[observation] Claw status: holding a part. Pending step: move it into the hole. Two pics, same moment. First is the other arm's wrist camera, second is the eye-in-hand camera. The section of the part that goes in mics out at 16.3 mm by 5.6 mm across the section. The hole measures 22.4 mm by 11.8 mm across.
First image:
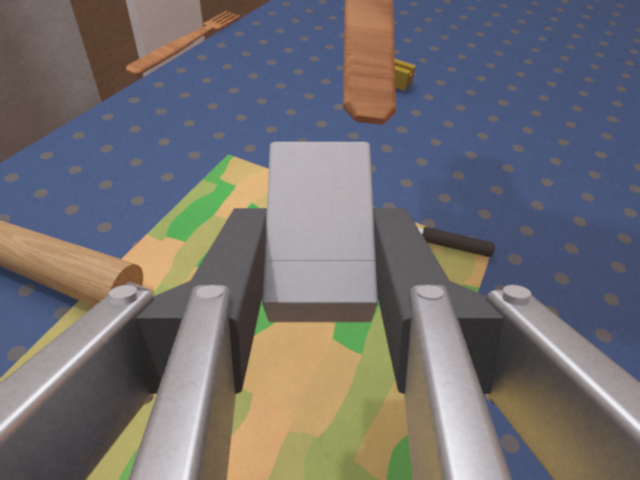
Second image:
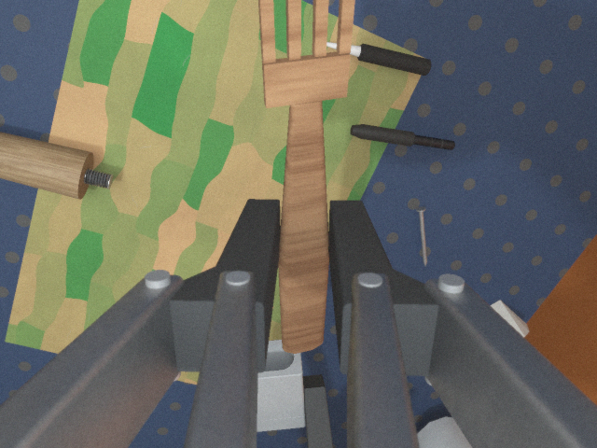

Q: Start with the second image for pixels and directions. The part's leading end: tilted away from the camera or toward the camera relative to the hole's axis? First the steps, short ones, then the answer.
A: If it were straight, the part would be seen about 33° from end-on
It's seen about 29° from end-on
Its back end leans 33 - 29 = 4° toward the camera, so its leading end points away from the camera
Answer: away

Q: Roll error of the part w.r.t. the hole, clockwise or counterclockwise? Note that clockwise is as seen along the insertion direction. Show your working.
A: Across its leading end, its midline runs from (290, 350) to (314, 345)
Matched to the hole, that would run from (290, 348) to (315, 347)
So it's rolled about 10° counterclockwise
Answer: counterclockwise

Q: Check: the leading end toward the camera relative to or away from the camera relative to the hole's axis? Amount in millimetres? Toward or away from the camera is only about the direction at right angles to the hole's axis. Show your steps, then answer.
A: The second image: leading end at (302, 348), hole at (266, 358)
The first image: leading end at (369, 120), hole at (320, 159)
Let g be the gap along the axis, d the offset away from the second image's camera, and s the offset to the right in the second image
s ≈ 14.7 mm
In the second image it looks 1.5 mm out along the axis: 0.53 g + 0.84 d - 0.06 s = 1.5
In the first image it looks 11.5 mm out along the axis: 0.83 g - 0.56 d - 0.02 s = 11.5
Solving: g = 11.3 mm, d = -4.3 mm
Answer: toward, 4.3 mm

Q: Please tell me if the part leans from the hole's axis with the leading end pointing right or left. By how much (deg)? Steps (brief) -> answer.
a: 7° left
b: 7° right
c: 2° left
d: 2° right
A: Leading end at (302, 348)
50 mm back along its center line: (303, 267)
If it were straight, that would be at (297, 260)
The difference has a component of 4.6 px right
At about 3.15 px/mm, that's 4.6 / 3.15 = 1.5 mm
Its back end leans asin(1.5 / 50) = 2° that way, so its leading end points left
Answer: c

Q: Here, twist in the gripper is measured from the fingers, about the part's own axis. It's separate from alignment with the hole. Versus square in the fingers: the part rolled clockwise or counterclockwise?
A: counterclockwise

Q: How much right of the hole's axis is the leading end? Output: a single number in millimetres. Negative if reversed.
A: 14.7
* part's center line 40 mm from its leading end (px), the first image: (369, 16)
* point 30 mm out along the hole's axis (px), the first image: (320, 80)
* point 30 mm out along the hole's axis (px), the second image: (260, 314)
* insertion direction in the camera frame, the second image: [0.04, 0.74, 0.67]
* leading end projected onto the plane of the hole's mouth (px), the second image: (303, 363)
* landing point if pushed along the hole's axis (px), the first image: (371, 151)

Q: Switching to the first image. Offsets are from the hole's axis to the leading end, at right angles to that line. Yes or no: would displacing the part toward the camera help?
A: No

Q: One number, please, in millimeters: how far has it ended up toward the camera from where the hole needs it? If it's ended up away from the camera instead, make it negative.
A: +3.0 mm
